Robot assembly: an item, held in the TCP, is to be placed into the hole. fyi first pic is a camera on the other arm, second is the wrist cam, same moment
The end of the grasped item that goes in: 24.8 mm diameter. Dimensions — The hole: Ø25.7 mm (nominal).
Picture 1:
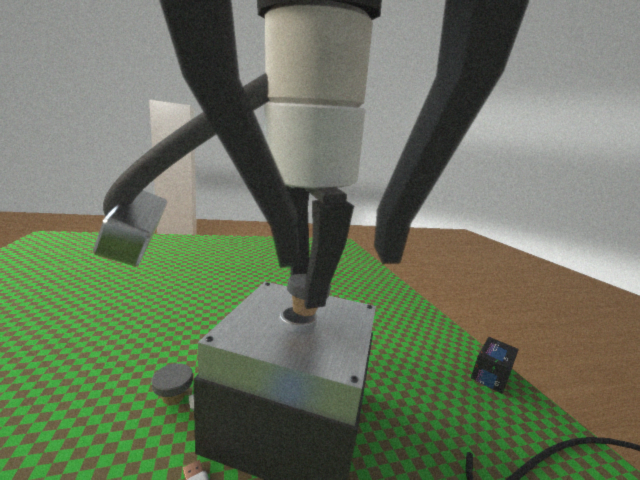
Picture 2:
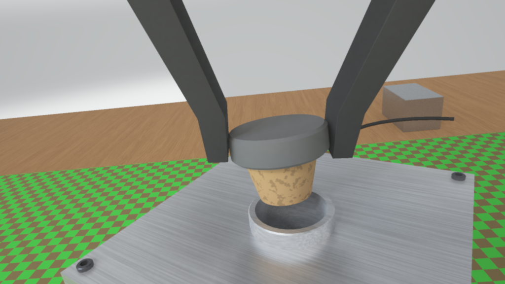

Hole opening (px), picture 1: (298, 314)
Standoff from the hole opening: 3 mm
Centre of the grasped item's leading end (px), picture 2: (285, 193)
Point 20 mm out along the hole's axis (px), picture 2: (287, 156)
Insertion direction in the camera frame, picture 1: [-0.11, 0.94, 0.32]
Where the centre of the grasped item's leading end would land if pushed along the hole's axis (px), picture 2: (286, 200)
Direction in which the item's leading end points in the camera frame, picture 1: [-0.19, 0.95, 0.24]
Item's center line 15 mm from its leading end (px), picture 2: (280, 155)
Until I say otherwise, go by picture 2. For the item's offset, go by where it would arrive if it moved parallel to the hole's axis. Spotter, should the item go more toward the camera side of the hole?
Yes
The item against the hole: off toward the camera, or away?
away
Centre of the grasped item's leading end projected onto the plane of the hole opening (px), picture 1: (303, 313)
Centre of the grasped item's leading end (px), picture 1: (304, 310)
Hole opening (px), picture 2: (290, 206)
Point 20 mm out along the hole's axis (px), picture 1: (301, 292)
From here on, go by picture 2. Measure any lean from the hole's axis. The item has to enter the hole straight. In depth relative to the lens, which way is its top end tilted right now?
Away from the lens
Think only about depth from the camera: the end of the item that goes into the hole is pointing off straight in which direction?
Toward the camera
